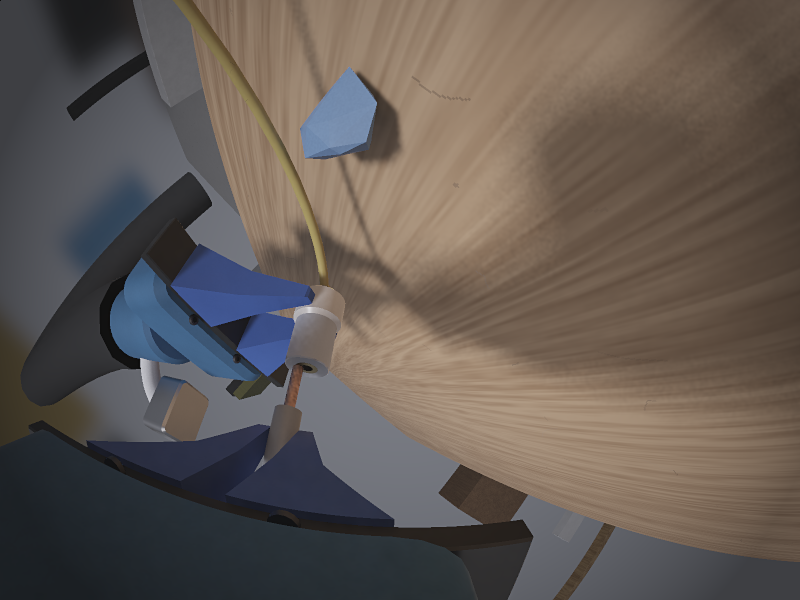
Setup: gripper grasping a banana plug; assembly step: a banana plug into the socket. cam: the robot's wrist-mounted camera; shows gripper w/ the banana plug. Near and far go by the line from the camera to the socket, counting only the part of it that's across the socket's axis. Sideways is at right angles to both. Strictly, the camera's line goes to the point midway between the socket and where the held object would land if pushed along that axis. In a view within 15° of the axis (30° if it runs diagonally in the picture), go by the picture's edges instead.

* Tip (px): [298, 366]
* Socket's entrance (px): [306, 368]
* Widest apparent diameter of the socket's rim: 13 px
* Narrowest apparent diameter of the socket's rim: 5 px
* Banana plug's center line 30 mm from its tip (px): [281, 444]
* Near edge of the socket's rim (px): [307, 365]
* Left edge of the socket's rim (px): [300, 366]
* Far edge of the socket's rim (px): [306, 370]
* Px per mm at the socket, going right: 2.7
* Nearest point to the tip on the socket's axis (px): [306, 368]
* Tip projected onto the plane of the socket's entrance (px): [298, 365]
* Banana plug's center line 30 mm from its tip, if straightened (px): [282, 446]

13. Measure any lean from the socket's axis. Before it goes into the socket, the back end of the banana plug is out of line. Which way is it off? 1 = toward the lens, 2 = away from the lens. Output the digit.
1

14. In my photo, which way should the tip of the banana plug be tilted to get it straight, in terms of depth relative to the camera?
Toward the camera
